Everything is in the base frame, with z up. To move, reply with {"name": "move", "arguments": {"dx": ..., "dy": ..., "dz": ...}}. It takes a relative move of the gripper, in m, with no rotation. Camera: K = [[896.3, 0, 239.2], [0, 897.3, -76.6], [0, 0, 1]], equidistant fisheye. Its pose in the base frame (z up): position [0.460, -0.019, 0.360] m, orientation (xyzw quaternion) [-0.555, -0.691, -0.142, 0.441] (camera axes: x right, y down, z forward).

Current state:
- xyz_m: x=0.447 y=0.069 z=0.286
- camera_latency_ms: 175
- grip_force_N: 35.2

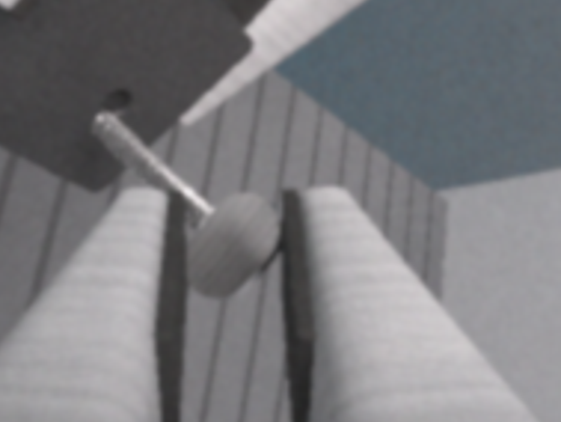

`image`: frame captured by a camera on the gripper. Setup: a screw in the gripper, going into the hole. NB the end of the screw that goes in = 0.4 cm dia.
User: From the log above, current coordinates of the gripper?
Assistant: x=0.447 y=0.069 z=0.286
